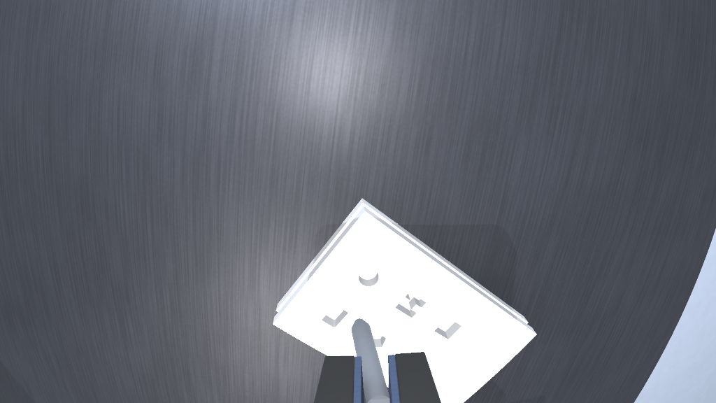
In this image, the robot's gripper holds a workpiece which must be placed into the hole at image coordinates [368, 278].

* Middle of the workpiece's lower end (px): [359, 322]
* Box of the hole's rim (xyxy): [359, 269, 378, 286]
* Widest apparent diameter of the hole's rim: 20 px
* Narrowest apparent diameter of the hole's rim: 17 px
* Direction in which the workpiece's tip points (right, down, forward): [-0.13, -0.31, 0.94]
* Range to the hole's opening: 10.4 cm
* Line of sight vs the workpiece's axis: 36°
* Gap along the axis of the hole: 3 mm
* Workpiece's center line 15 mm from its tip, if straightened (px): [362, 357]
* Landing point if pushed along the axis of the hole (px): [358, 315]
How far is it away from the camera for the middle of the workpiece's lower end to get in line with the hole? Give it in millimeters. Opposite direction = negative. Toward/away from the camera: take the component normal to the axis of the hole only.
-12
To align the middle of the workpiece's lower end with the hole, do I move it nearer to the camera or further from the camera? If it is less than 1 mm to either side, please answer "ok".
Nearer
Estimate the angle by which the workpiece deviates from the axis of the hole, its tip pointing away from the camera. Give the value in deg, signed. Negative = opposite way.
-1
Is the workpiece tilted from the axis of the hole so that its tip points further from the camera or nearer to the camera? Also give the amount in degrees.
1° nearer
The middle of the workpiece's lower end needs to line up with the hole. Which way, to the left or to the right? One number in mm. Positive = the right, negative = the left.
4
